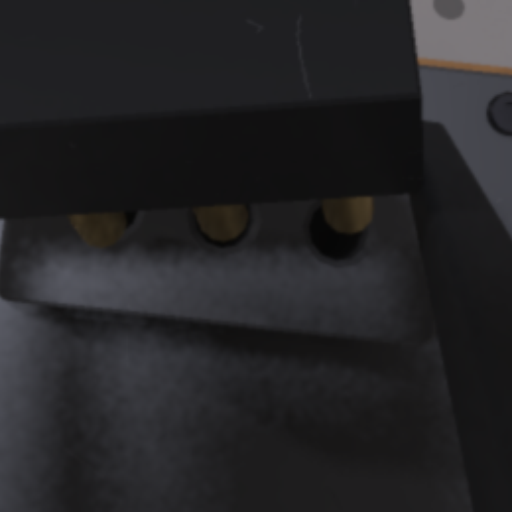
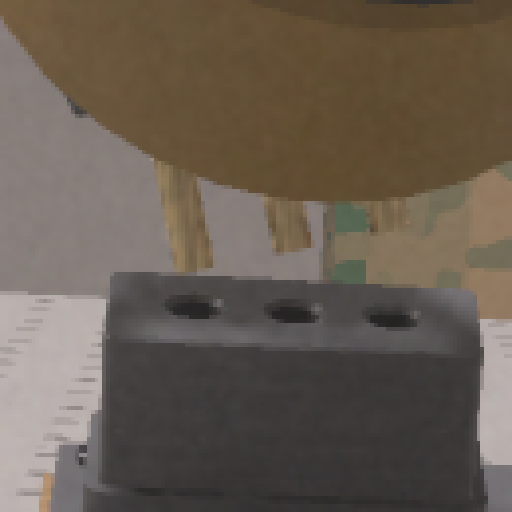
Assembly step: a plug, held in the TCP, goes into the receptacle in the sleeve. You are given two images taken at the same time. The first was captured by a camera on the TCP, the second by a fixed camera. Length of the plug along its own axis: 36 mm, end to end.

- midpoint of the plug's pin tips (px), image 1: (223, 217)
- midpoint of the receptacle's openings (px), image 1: (224, 217)
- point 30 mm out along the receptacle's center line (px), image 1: (250, 206)
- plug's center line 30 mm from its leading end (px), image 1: (165, 70)
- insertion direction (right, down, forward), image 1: [-0.03, 0.24, 0.97]
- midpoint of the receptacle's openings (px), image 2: (294, 311)
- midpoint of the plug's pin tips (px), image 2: (293, 250)
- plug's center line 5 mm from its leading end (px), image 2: (285, 209)
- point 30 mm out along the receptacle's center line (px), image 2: (308, 74)
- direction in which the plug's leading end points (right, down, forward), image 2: [0.18, 0.97, 0.15]
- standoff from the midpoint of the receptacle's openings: 8 mm
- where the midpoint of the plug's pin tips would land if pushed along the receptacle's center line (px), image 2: (289, 312)
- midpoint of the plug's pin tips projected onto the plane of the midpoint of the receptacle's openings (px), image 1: (218, 219)

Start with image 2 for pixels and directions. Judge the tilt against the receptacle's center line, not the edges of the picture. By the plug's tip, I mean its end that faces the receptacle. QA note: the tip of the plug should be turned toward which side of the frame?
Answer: Left

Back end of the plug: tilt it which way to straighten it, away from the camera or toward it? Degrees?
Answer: Toward the camera, 18°

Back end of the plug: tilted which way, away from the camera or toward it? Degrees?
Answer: Away from the camera, 18°

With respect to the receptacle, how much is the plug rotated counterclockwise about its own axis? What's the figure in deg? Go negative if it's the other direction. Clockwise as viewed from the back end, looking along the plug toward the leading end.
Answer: +7

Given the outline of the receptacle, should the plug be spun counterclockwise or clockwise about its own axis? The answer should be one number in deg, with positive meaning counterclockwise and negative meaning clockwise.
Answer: -7

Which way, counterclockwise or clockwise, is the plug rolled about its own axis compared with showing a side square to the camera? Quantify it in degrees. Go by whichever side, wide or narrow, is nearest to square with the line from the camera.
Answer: counterclockwise, 6 degrees

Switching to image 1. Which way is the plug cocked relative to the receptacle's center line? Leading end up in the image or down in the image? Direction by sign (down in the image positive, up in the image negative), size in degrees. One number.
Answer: +20

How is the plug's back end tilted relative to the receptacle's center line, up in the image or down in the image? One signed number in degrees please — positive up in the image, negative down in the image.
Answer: +20
